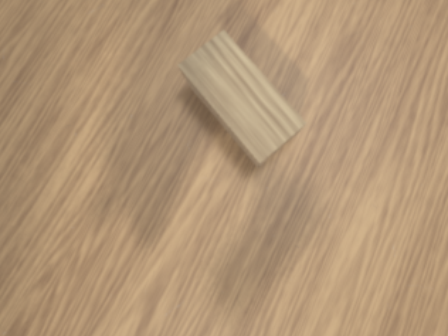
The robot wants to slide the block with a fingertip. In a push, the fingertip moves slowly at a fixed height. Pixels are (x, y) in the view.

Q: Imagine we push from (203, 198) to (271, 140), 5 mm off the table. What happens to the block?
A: It slides, and turns counterclockwise by about 45° (seen from above).
